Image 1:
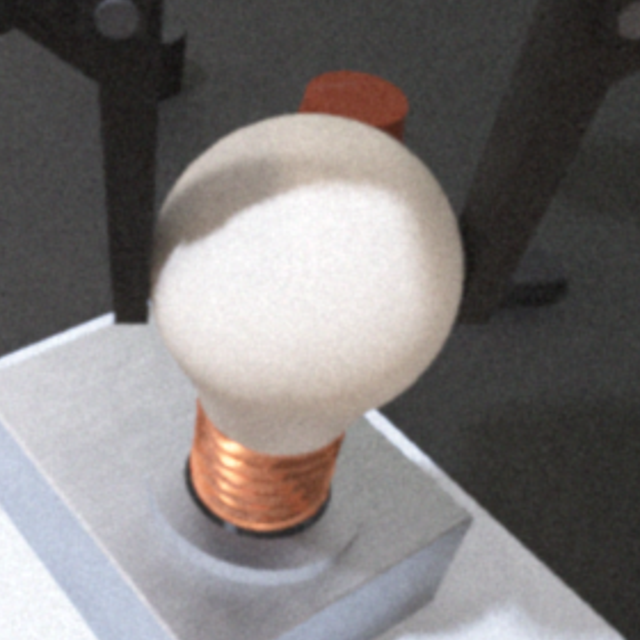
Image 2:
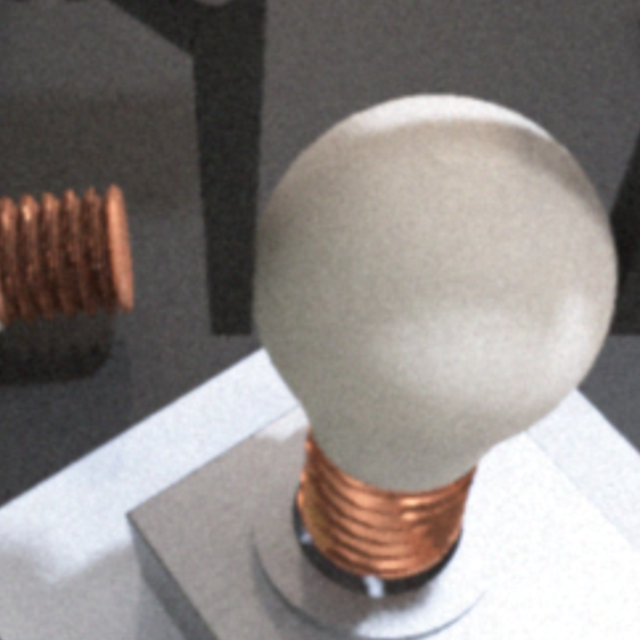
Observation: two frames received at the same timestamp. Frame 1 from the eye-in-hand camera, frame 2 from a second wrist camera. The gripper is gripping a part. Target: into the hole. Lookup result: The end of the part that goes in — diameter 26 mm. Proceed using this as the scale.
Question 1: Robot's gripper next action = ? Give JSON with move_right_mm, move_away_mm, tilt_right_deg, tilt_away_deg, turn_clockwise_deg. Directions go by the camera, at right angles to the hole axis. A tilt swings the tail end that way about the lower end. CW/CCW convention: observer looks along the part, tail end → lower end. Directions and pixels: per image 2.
{"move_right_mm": -0.1, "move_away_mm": 0.0, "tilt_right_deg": -2, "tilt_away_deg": -8, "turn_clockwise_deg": 0}
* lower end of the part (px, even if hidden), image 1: (258, 472)
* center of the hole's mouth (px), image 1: (257, 479)
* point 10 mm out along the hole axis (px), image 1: (266, 443)
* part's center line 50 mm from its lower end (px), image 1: (297, 291)
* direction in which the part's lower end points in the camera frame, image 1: [0.00, 0.59, 0.81]
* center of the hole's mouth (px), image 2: (377, 515)
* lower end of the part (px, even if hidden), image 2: (379, 510)
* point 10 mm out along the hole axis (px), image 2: (381, 488)
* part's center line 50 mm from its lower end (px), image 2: (423, 302)
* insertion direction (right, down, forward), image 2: [0.06, 0.48, 0.87]
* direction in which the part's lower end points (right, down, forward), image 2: [0.00, 0.59, 0.81]
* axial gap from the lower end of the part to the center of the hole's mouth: 2 mm
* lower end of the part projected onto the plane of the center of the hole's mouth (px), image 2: (378, 515)
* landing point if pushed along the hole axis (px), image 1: (257, 478)

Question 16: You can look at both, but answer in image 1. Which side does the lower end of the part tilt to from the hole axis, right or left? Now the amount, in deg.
right, 1°

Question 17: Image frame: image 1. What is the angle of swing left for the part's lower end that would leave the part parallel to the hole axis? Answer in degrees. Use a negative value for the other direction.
1

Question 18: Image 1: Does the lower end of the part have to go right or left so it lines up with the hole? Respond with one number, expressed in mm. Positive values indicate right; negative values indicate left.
0
